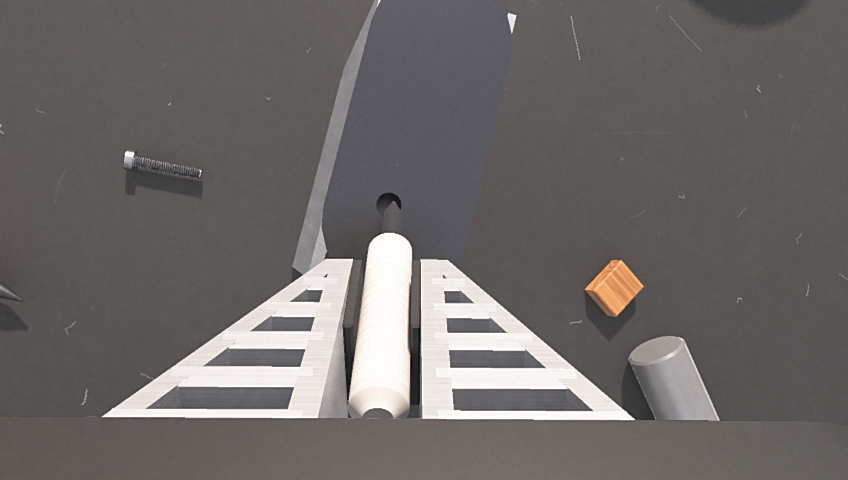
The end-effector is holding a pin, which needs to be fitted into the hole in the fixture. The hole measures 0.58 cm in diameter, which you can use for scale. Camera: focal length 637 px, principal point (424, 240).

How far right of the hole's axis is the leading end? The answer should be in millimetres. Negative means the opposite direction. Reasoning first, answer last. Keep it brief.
Leading end at (393, 202), hole at (388, 204)
Gap along the axis ≈ 9.4 mm
Pushed straight in, it lands at (392, 206)
Its miss has a component of 3.1 px right
Scale that way ≈ 4.4 px/mm
Offset = 3.1 / 4.4 = 0.7 mm
Answer: 0.7

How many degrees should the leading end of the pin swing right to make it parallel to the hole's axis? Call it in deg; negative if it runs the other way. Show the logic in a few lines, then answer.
Leading end at (393, 202)
50 mm back along its center line: (382, 359)
If it were straight, that would be at (409, 162)
The difference has a component of 24.2 px left
At about 7.14 px/mm, that's 24.2 / 7.14 = 3.4 mm
Its rear end leans asin(3.4 / 50) = 4° that way, so its leading end points right
Answer: -4

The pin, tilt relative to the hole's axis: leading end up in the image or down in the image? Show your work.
Leading end at (393, 202)
50 mm back along its center line: (382, 359)
If it were straight, that would be at (409, 162)
The difference has a component of 196.5 px down in the image
At about 7.14 px/mm, that's 196.5 / 7.14 = 27.5 mm
Its rear end leans asin(27.5 / 50) = 33° that way, so its leading end points up in the image
Answer: Up

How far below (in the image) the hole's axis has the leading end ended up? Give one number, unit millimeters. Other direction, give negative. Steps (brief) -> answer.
Leading end at (393, 202), hole at (388, 204)
Gap along the axis ≈ 9.4 mm
Pushed straight in, it lands at (392, 206)
Its miss has a component of 1.6 px down in the image
Scale that way ≈ 4.38 px/mm
Offset = 1.6 / 4.38 = 0.4 mm
Answer: 0.4

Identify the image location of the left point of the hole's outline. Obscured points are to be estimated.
(376, 204)

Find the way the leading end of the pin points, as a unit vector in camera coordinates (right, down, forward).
[-0.01, -0.51, 0.86]

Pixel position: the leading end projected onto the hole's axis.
(390, 200)
